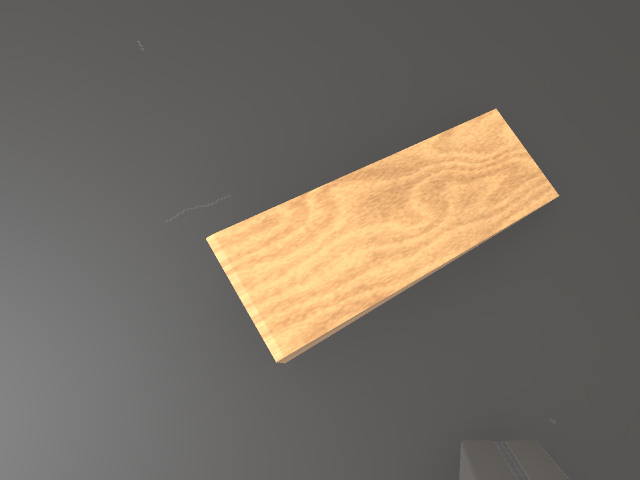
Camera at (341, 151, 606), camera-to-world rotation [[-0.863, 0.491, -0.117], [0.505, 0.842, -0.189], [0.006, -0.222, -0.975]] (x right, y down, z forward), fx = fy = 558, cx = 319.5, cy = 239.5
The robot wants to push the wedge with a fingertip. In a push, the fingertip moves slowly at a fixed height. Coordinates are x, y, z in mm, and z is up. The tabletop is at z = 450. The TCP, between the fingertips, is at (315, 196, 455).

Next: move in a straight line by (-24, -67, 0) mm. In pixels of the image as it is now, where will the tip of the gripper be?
(431, 207)

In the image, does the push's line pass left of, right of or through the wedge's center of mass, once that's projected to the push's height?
Right of it

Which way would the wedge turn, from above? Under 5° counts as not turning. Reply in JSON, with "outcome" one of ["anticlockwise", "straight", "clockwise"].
{"outcome": "anticlockwise"}
